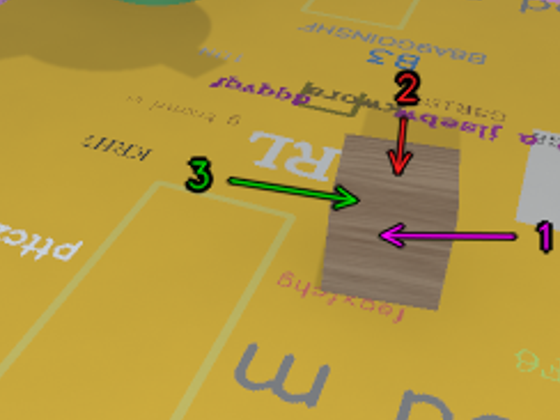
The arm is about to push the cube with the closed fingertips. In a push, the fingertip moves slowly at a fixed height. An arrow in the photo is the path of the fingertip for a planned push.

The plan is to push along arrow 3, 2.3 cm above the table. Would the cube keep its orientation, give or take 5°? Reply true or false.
false
